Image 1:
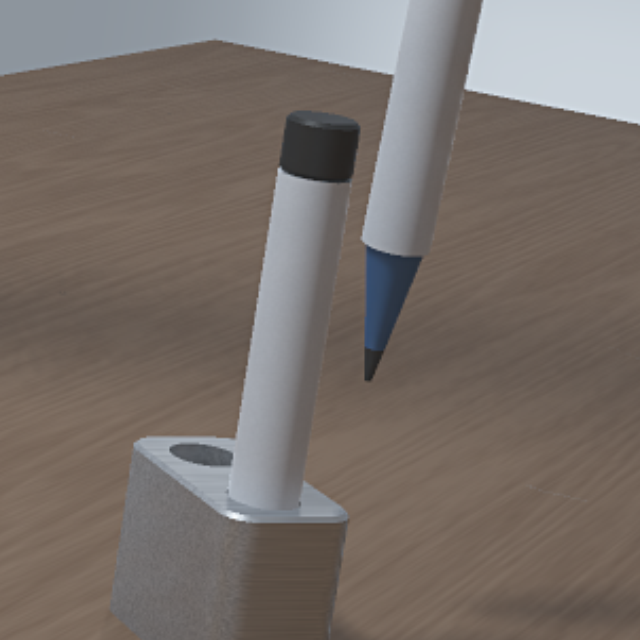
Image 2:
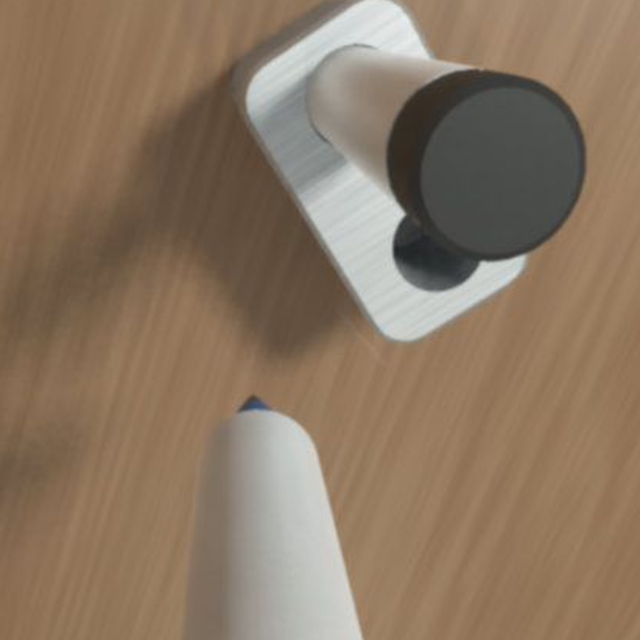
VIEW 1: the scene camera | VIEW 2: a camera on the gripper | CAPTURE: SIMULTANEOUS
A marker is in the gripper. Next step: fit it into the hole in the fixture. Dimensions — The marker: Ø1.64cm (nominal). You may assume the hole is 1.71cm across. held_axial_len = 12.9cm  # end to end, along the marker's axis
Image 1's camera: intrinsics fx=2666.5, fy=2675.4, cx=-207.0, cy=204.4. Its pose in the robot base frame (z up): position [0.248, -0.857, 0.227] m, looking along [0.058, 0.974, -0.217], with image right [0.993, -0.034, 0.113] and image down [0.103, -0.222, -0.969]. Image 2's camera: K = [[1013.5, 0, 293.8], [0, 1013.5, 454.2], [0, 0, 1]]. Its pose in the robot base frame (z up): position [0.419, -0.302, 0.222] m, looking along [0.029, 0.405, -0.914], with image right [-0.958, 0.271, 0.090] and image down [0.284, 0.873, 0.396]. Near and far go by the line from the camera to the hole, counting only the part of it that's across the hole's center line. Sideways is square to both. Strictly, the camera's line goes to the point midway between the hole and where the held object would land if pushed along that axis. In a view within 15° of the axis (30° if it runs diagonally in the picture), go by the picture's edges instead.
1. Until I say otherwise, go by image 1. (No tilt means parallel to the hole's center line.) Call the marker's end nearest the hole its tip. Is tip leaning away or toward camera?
away
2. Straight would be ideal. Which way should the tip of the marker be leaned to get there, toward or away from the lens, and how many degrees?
Toward the lens, 5.0°
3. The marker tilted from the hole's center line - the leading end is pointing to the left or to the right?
Left
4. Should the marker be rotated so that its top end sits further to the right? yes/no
no
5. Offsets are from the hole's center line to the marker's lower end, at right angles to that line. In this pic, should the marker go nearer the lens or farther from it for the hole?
Nearer
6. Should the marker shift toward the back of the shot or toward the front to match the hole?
Toward the front
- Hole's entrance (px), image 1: (204, 454)
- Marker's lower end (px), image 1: (367, 380)
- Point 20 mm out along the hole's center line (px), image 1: (217, 374)
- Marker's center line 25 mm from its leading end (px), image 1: (387, 283)
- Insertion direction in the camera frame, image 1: [-0.11, 0.97, 0.22]
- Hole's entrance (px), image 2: (439, 245)
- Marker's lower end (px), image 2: (253, 399)
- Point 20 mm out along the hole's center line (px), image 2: (466, 271)
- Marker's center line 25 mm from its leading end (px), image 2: (256, 445)
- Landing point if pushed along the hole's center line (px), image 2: (247, 363)
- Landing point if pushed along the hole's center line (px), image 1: (355, 456)
